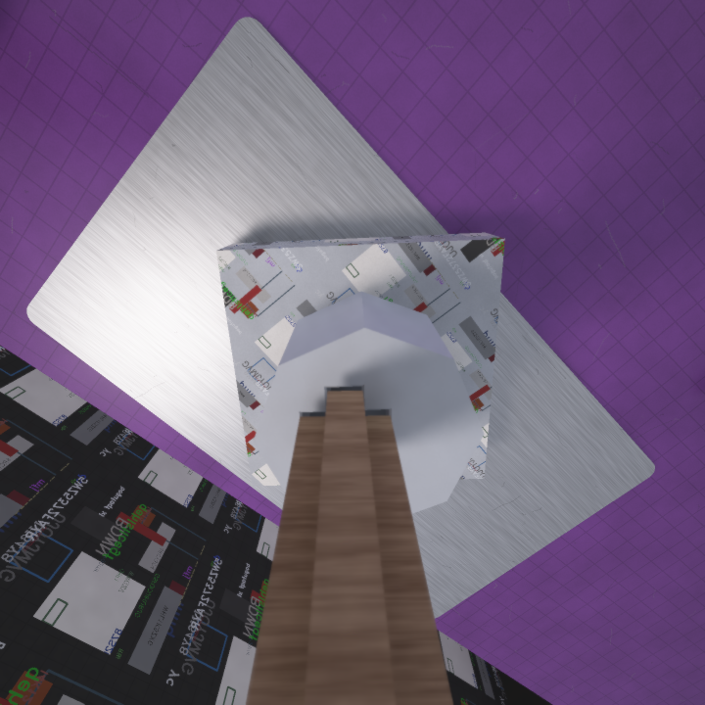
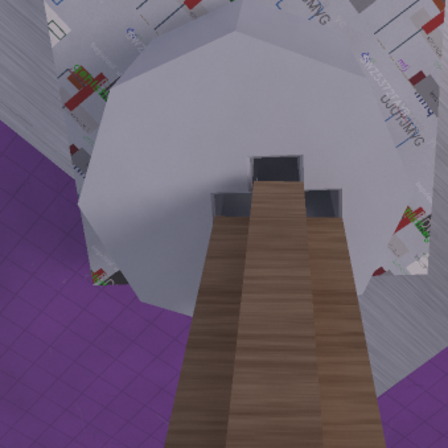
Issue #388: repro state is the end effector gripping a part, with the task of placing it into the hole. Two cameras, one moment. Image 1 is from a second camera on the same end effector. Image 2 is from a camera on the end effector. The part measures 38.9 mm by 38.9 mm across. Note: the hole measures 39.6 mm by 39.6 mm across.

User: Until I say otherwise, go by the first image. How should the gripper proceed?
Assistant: Twist the part 2° anticlockwise, as seen from its rear end. Move the part 3.2 mm away from the viewer. Then push it straight in.
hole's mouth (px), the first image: [346, 426]
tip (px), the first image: [345, 431]
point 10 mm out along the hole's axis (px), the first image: [345, 438]
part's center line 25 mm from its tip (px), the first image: [345, 466]
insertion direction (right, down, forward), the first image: [0.00, -0.36, 0.93]
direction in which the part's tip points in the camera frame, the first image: [-0.02, -0.36, 0.93]
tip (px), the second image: [278, 238]
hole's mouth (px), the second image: [277, 214]
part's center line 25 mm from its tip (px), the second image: [277, 287]
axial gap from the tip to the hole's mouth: 8.8 mm
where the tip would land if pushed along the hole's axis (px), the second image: [277, 223]
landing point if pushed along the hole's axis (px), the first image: [345, 420]
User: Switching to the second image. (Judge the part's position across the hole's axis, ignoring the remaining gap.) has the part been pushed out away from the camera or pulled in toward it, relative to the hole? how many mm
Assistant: pushed out away from the camera, 3.2 mm
